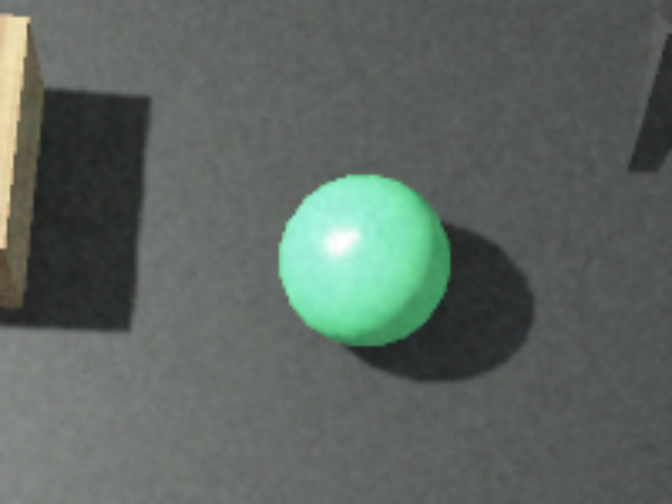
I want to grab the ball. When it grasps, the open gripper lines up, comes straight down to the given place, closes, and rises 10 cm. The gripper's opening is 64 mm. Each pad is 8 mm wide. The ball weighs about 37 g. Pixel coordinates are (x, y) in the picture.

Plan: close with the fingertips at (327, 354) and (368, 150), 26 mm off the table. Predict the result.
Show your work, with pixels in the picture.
Way in: clear.
The fingers overlap it by 24 mm from their tips.
Width at the pads: 48 mm
Once gripped, the pads press on it about 10° from head-on.
Weight: about 37 g
Center of mass: (365, 260), 5 mm horizontally from the middle of where it's gripped
The pads can hold that.
Answer: It's held firmly, and lifts cleanly.
